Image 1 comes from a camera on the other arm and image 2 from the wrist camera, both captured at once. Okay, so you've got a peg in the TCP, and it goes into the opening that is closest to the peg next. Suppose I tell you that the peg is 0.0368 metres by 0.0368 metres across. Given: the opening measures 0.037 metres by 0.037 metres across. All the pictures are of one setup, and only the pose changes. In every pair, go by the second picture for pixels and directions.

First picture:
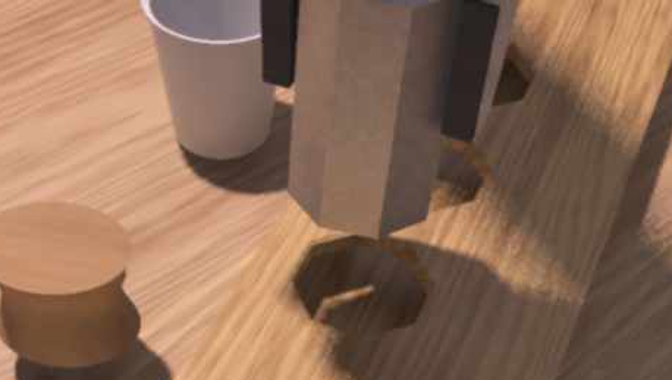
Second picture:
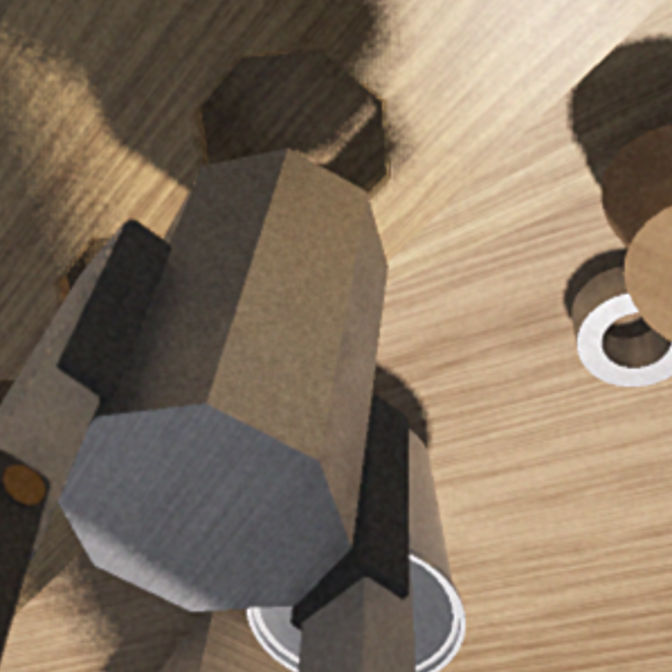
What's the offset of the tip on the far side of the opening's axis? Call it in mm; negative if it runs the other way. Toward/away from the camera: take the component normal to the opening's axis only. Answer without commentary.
5.5
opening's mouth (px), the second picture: [290, 146]
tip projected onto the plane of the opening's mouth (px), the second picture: [295, 174]

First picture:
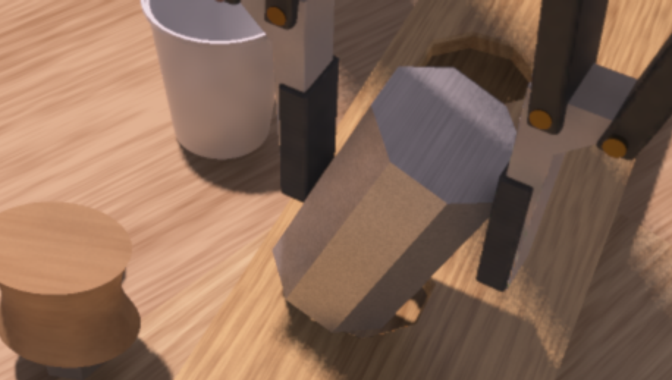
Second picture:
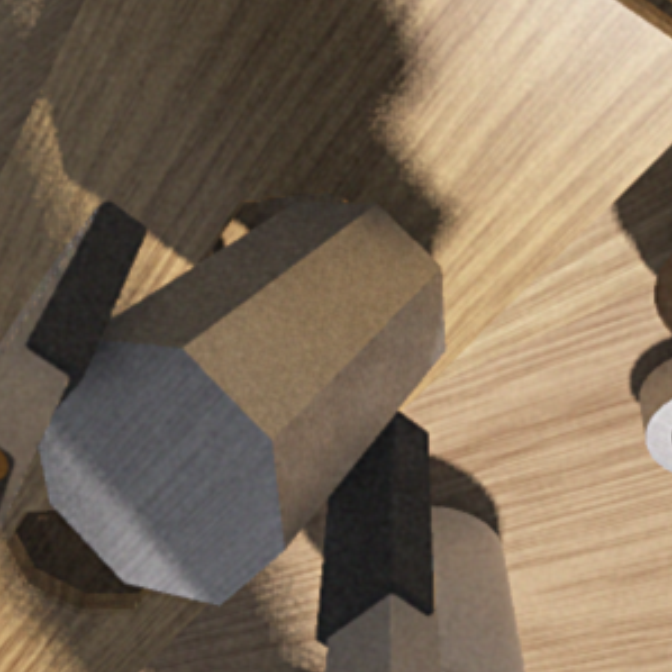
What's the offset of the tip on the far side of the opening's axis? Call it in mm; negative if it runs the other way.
-3.3
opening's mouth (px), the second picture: [307, 284]
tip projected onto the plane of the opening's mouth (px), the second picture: [348, 278]
